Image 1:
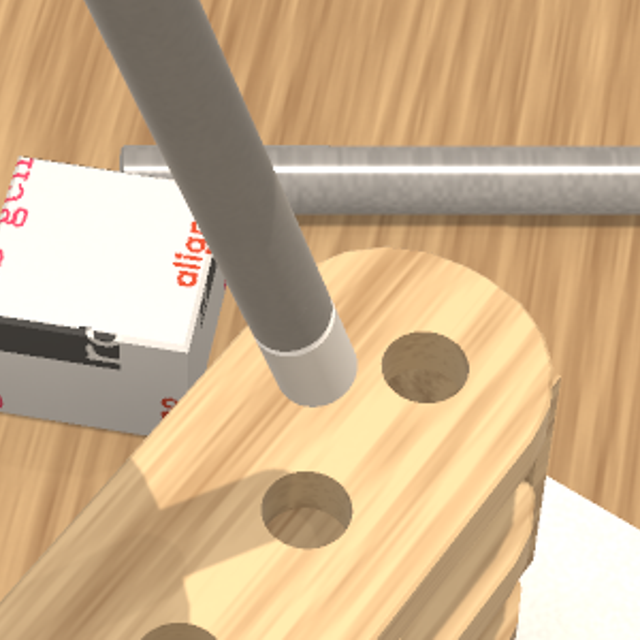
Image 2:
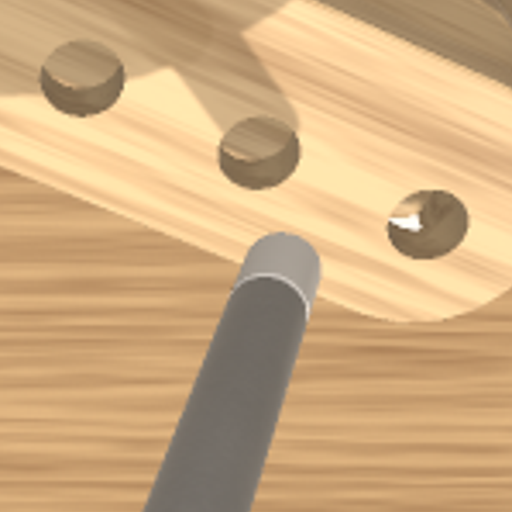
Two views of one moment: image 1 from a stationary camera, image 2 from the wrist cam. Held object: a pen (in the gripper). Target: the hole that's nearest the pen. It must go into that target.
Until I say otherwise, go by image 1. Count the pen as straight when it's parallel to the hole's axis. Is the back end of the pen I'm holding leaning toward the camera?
Yes.
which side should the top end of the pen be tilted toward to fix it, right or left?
right
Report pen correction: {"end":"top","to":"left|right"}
{"end":"top","to":"right"}
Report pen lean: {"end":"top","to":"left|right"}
{"end":"top","to":"left"}
